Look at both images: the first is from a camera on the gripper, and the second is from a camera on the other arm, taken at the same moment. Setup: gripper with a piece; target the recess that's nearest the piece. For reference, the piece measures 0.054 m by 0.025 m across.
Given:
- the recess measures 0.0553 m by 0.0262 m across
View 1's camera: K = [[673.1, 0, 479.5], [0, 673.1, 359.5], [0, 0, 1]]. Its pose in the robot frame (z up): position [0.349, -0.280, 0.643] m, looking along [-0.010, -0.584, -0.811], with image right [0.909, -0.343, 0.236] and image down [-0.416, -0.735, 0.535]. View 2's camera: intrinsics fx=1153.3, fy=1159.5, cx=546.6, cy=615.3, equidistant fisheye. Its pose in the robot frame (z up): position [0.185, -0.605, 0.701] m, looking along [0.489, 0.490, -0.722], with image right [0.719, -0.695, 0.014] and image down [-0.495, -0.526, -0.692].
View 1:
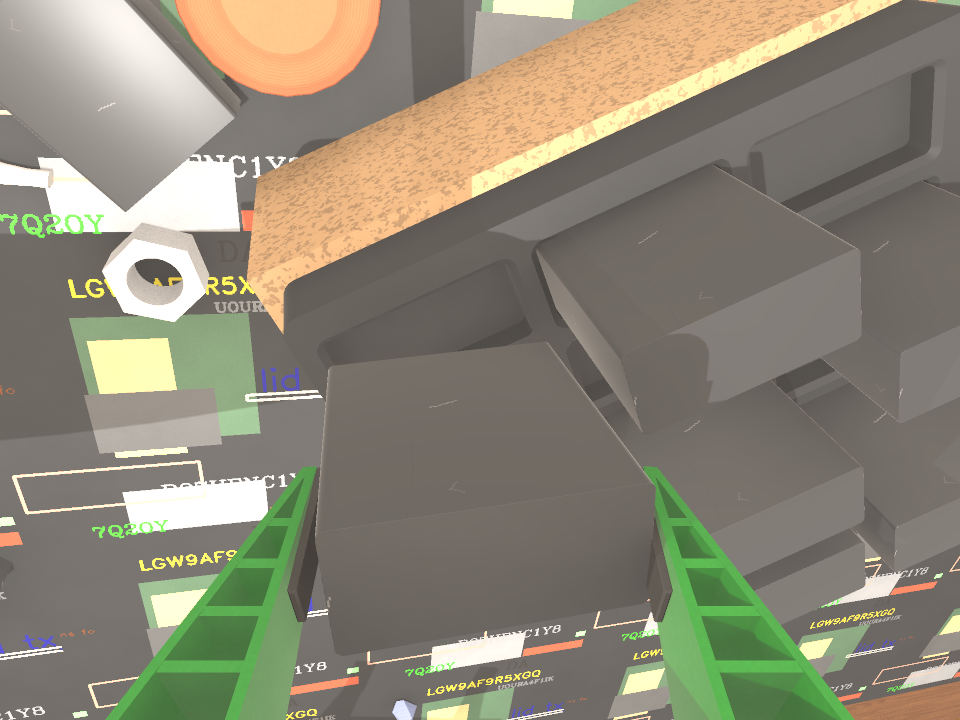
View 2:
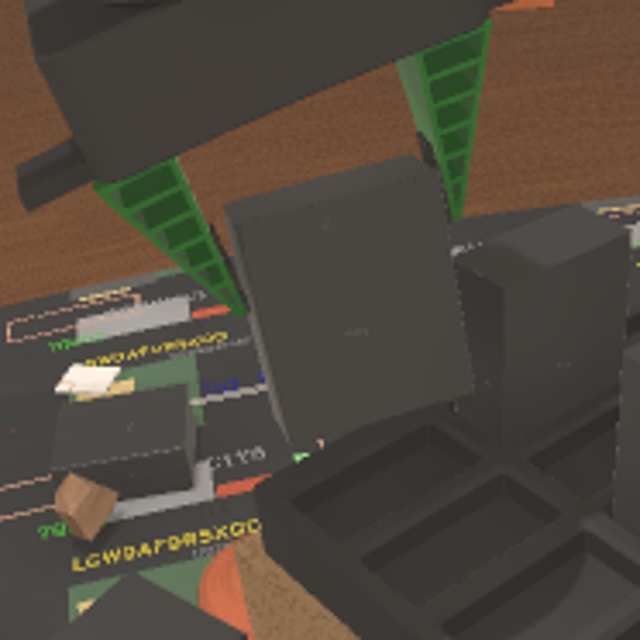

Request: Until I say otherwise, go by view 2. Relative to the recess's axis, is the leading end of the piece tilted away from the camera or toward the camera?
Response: toward
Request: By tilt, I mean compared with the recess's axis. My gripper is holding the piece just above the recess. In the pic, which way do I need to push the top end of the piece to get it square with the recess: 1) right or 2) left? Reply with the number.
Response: 1
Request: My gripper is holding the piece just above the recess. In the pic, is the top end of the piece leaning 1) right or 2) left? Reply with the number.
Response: 2
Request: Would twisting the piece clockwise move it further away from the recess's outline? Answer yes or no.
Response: Yes
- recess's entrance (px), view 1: (433, 342)
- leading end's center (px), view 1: (444, 399)
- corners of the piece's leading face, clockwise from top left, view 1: (327, 366), (549, 340), (550, 429), (341, 457)
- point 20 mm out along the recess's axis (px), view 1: (447, 382)
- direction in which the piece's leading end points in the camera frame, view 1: [-0.17, -0.38, 0.91]
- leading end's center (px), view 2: (372, 402)
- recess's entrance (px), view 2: (386, 474)
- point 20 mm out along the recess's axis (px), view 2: (381, 420)
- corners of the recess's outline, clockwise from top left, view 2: (286, 495), (429, 417), (484, 454), (338, 539)
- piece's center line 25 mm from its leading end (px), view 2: (355, 321)
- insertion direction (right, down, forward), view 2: [-0.01, 0.69, 0.72]
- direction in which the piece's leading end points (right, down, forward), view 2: [0.11, 0.78, 0.61]
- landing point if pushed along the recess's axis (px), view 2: (380, 476)
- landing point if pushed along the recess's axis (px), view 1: (426, 343)
